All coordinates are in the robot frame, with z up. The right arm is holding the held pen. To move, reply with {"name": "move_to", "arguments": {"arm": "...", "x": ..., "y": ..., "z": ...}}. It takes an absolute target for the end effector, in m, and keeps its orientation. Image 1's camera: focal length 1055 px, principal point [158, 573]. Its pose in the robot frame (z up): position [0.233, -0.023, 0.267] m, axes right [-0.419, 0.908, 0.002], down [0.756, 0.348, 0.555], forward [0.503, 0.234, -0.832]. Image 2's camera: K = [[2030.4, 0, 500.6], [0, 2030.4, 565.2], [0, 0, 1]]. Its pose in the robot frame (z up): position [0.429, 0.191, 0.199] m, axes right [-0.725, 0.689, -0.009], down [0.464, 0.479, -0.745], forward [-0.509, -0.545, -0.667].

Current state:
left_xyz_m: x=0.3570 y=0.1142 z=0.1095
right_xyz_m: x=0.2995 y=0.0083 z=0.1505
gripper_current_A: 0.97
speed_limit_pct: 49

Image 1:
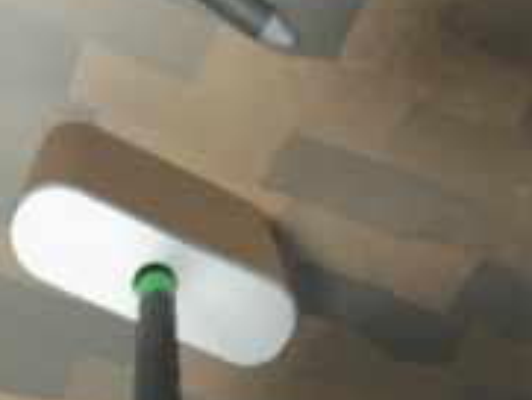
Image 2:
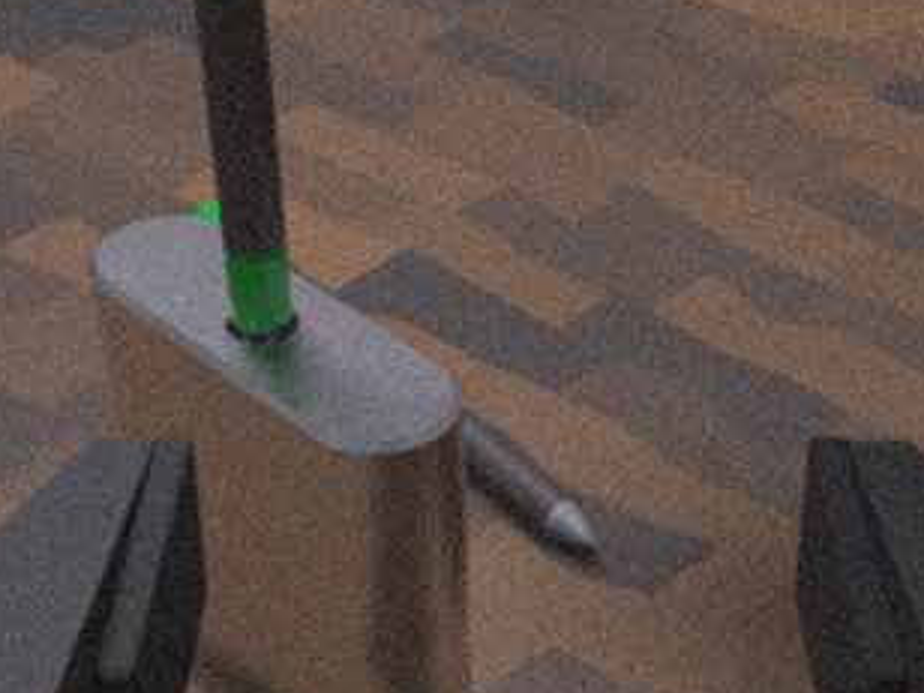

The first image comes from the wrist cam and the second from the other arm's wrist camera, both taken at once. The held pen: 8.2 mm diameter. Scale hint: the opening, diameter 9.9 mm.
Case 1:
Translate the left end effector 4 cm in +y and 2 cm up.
{"name": "move_to", "arguments": {"arm": "left", "x": 0.3570, "y": 0.1542, "z": 0.1295}}
